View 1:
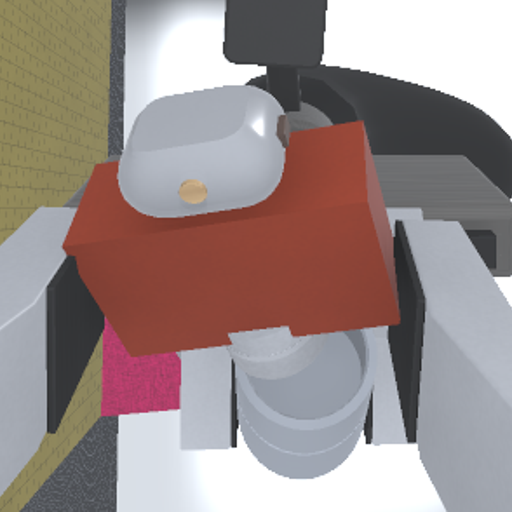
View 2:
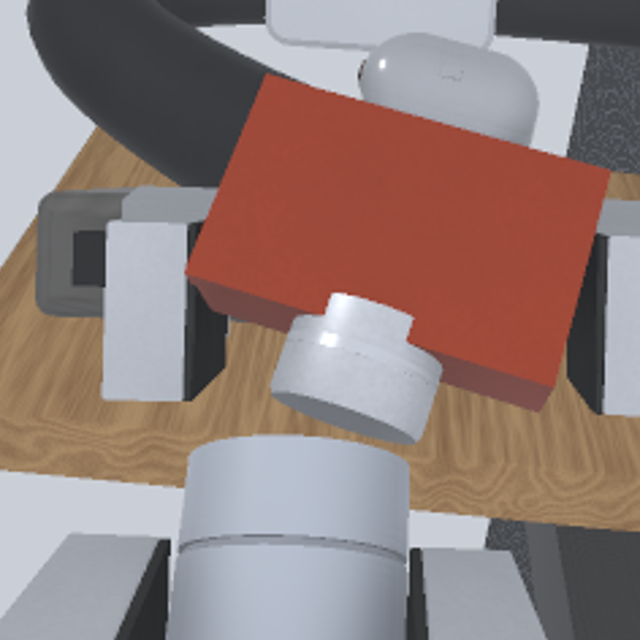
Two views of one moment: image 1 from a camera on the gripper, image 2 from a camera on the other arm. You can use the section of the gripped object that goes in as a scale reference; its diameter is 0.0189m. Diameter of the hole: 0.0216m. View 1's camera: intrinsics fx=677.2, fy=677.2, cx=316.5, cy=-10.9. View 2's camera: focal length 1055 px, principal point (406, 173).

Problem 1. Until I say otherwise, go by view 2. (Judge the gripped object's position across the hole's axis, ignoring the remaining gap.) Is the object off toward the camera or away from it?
toward
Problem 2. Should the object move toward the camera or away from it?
away
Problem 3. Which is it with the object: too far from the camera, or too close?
Too close to the camera, 1.6 mm.
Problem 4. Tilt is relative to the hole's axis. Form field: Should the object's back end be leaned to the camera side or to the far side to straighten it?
The back end should be leaned 8.6° to the far side.
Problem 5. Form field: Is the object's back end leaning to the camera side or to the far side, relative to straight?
The back end leans 8.6° to the camera side.
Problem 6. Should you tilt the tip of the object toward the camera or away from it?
toward
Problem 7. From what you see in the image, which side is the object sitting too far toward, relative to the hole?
The right
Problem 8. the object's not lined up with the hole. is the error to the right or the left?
to the right
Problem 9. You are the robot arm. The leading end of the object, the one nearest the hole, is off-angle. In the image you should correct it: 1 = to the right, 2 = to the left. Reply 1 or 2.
1
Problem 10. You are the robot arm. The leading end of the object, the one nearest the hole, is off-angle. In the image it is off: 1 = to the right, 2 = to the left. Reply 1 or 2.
2
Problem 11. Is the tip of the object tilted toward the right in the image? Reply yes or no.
no
